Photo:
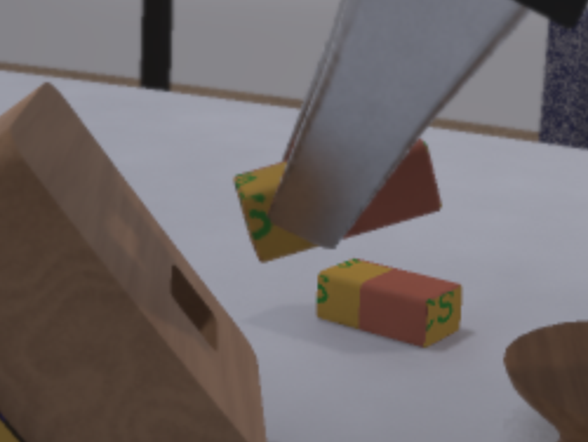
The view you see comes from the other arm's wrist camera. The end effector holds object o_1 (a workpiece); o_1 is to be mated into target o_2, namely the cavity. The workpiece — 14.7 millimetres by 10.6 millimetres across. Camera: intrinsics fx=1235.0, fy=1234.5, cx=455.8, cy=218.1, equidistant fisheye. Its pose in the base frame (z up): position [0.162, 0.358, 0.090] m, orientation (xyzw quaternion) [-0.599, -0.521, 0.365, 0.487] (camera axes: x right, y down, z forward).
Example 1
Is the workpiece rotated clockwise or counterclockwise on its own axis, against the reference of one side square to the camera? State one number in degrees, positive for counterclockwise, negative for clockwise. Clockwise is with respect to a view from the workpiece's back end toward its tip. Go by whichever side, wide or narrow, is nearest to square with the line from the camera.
14
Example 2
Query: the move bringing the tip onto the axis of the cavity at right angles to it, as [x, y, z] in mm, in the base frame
[0.7, 3.7, -4.9]
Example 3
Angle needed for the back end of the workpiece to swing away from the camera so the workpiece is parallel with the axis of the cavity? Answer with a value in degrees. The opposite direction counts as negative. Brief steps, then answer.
If it were straight, the workpiece would be seen about 82° from end-on
It's seen about 92° from end-on
Its back end leans 92 - 82 = 10° away from the camera, so its tip points towards the camera
=> -10
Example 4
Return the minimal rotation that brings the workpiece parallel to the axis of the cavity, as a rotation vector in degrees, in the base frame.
[20, 3, -4]
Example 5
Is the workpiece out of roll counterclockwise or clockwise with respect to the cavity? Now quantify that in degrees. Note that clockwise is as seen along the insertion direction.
Clockwise, 1°
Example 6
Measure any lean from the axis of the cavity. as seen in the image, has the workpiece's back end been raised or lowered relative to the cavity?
it's been lowered.
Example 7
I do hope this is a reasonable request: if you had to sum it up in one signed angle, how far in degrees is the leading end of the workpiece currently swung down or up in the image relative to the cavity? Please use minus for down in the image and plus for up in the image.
+18°
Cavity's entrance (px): (194, 306)
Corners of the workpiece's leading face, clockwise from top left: (232, 177), (241, 196), (260, 262), (249, 239)
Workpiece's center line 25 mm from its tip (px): (410, 171)
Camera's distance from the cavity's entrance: 18.1 cm
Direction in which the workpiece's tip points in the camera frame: [-0.94, 0.28, -0.20]
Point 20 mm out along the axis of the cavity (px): (306, 228)
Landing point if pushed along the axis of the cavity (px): (169, 272)
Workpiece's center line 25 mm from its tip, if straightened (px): (388, 119)
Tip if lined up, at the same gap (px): (270, 253)
